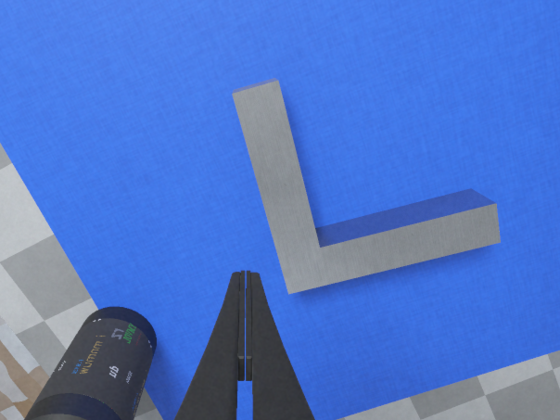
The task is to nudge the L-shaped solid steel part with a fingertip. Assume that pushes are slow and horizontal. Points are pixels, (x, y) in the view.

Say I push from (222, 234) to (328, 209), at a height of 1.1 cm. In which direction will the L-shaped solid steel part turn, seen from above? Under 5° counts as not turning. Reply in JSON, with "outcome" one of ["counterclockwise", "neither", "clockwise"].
{"outcome": "neither"}
